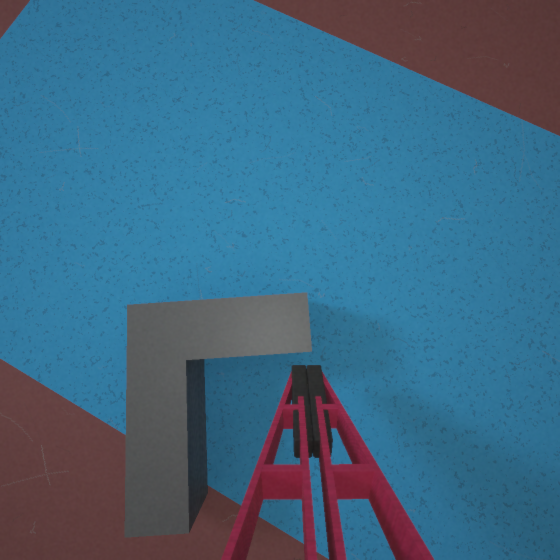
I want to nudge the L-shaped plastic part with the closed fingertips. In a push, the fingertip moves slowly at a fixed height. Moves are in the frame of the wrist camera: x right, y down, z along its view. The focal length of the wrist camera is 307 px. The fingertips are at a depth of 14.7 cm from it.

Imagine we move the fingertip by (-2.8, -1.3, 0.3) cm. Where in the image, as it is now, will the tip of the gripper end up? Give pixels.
(247, 344)

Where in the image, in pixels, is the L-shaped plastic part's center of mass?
(200, 374)

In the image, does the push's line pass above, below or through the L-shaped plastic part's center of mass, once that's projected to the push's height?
Above it

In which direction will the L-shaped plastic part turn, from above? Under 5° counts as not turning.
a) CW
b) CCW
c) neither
b

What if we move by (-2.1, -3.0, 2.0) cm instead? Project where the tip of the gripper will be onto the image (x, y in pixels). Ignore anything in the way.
(264, 306)

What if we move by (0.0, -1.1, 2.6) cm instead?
(302, 339)
